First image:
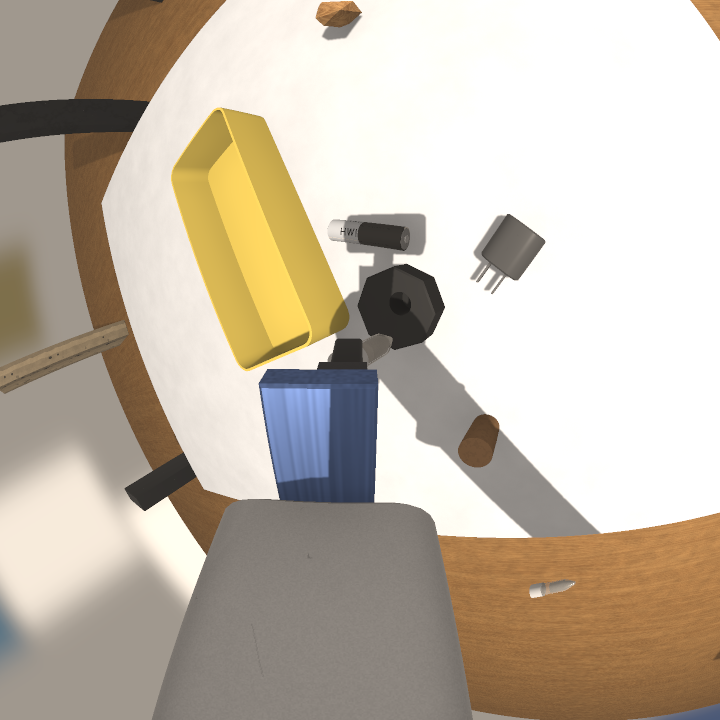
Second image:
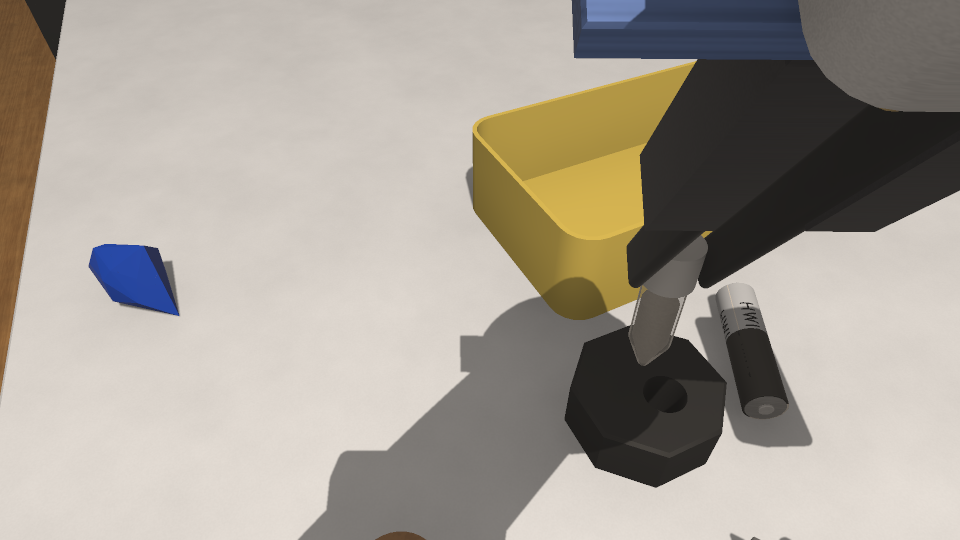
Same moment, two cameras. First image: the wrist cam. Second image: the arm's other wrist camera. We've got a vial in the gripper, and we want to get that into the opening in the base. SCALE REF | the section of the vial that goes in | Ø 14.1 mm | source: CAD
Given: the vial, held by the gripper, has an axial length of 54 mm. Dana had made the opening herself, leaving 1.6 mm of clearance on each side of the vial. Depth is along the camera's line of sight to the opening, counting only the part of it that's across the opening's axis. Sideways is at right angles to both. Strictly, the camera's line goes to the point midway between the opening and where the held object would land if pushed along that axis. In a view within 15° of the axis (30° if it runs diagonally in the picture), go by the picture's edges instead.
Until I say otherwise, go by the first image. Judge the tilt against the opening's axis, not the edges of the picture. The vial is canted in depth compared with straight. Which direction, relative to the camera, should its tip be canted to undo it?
Away from the camera
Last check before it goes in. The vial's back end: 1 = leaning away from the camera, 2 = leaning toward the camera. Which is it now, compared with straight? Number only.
1
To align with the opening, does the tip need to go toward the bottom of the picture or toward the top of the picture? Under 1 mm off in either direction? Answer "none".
up
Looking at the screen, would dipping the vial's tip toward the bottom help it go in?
No
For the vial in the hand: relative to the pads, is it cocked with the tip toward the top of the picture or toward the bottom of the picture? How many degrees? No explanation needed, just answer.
0.0°
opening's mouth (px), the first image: (400, 303)
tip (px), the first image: (390, 339)
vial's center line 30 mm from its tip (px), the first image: (365, 353)
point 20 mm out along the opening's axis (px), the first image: (387, 309)
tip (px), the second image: (642, 361)
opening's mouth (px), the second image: (665, 393)
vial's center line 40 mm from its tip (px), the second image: (667, 277)
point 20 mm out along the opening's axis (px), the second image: (676, 363)
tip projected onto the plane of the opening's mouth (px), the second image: (627, 411)
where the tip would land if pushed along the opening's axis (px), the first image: (409, 327)
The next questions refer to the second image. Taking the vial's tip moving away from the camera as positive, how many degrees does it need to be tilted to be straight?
2.4°
